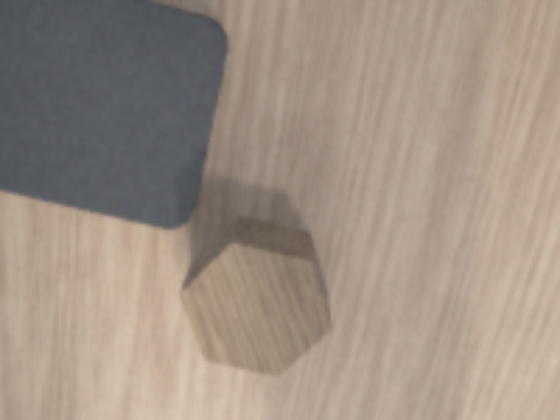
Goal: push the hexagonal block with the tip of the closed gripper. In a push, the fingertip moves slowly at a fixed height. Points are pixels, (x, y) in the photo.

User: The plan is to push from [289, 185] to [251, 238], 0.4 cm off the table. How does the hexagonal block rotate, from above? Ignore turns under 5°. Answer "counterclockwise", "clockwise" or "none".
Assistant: counterclockwise
